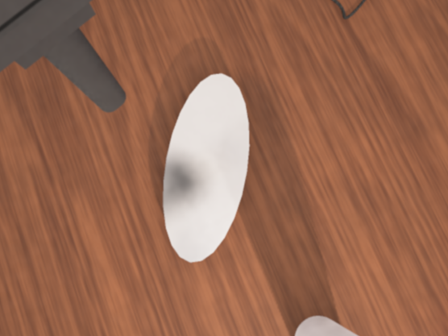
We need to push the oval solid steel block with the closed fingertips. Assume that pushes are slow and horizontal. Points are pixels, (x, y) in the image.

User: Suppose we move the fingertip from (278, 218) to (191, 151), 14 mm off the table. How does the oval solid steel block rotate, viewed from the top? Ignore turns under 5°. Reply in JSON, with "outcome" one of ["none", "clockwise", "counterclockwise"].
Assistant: {"outcome": "none"}
